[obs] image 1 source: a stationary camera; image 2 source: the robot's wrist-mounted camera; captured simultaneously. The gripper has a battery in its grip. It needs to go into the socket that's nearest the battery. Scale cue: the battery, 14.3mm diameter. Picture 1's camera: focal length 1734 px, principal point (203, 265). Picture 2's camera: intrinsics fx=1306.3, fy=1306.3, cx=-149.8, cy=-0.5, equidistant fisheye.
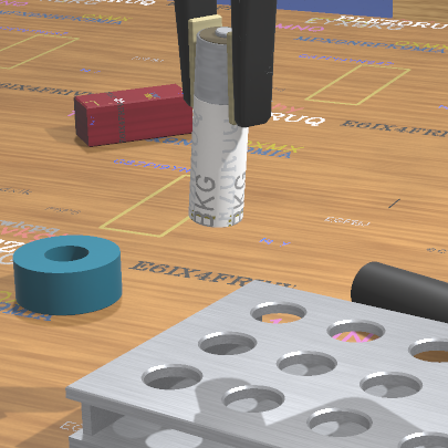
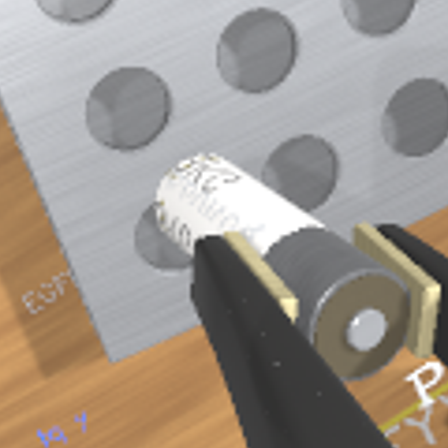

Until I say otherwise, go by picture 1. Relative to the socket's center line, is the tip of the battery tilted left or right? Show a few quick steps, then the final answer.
Tip at (215, 216)
50 mm back along its center line: (225, 35)
If it were straight, that would be at (209, 28)
The difference has a component of 15.0 px right
At about 4.0 px/mm, that's 15.0 / 4.0 = 3.8 mm
Its tail end leans asin(3.8 / 50) = 4° that way, so its tip points left
So: Left

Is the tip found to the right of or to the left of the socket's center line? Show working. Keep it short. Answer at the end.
Tip at (215, 216), socket at (227, 343)
Gap along the axis ≈ 37.8 mm
Pushed straight in, it lands at (219, 349)
Its miss has a component of 7.8 px left
Scale that way ≈ 3.7 px/mm
Offset = 7.8 / 3.7 = 2.1 mm
So: Left

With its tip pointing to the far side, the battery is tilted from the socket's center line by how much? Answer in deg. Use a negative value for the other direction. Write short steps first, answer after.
If it were straight, the battery would be seen about 71° from end-on
It's seen about 65° from end-on
Its tail end leans 71 - 65 = 6° to the near side, so its tip points to the far side
So: 6

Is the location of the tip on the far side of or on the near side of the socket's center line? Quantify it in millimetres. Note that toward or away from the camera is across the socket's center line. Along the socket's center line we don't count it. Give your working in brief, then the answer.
Picture 1: tip at (215, 216), socket at (227, 343)
Picture 2: tip at (198, 199), socket at (129, 111)
Let g be the gap along the axis, d the offset away from picture 1's camera, and s the offset to the right in picture 1
s ≈ -2.1 mm
In picture 1 it looks 33.1 mm out along the axis: 0.92 g + 0.4 d = 33.1
In picture 2 it looks 16.7 mm out along the axis: 0.34 g - 0.9 d - 0.27 s = 16.7
Solving: g = 37.6 mm, d = -3.7 mm
So: Near side, 3.7 mm
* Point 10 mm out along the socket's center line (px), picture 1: (226, 309)
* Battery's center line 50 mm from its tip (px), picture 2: (363, 327)
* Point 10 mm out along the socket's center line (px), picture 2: (143, 126)
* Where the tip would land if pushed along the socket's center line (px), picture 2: (141, 132)

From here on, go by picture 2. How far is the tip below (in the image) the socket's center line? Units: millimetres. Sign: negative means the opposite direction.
3.8

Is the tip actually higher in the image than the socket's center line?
No
